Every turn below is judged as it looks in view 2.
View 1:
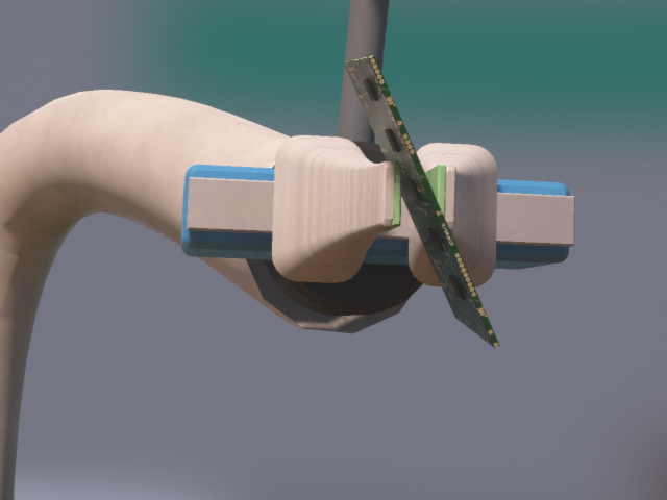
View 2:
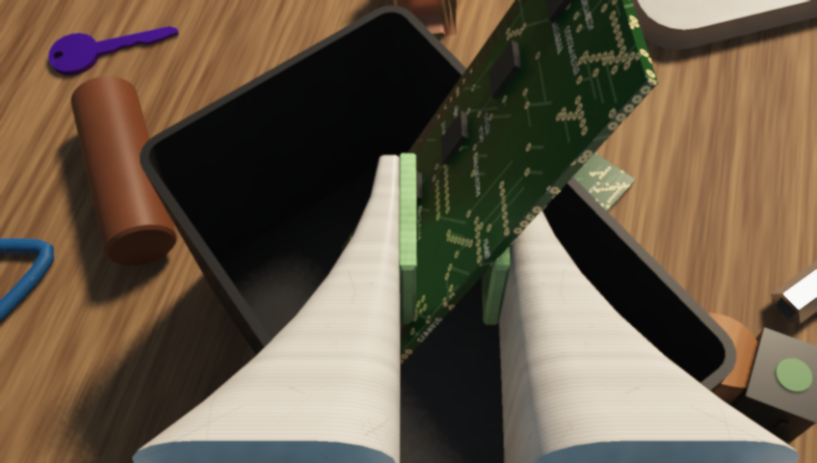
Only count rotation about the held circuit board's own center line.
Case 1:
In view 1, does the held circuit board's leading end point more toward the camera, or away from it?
Toward
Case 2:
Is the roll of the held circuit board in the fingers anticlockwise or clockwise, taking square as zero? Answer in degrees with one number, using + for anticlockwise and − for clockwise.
-27.7
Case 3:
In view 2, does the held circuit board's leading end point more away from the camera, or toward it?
Away
